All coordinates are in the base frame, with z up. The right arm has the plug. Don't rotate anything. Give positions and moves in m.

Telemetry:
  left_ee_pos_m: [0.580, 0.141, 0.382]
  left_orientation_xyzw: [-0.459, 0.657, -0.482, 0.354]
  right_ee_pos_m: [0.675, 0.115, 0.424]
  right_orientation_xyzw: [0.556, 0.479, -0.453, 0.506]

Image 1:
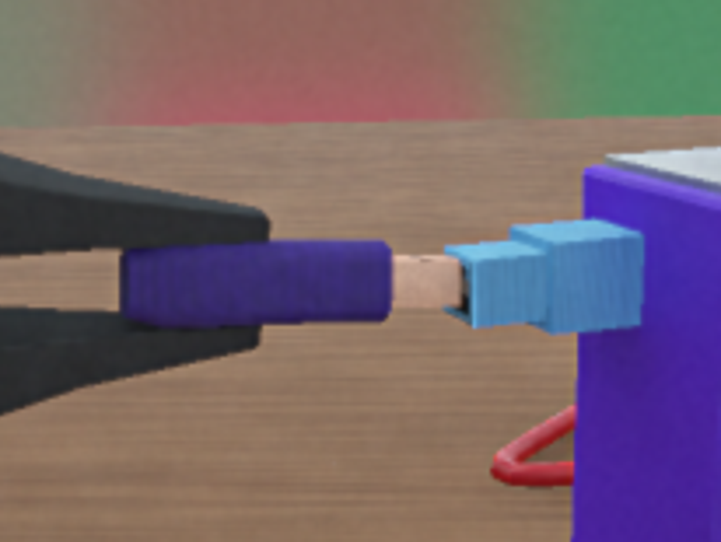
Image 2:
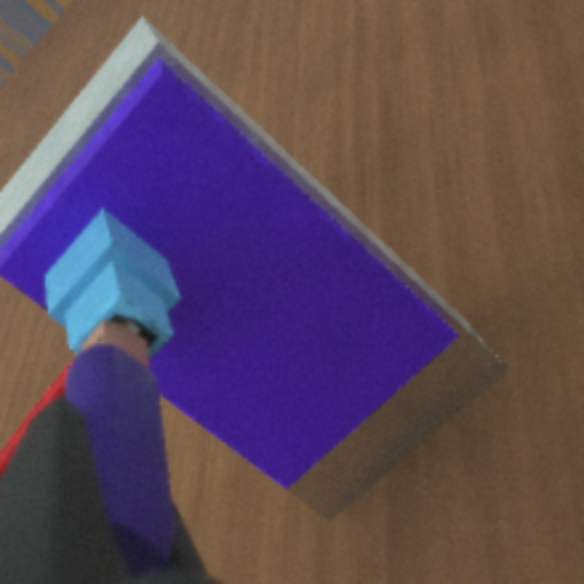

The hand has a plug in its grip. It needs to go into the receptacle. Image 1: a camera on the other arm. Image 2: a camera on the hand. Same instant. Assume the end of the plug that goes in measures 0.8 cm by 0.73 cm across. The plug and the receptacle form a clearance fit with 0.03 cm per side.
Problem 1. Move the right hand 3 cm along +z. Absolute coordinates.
[0.675, 0.115, 0.454]
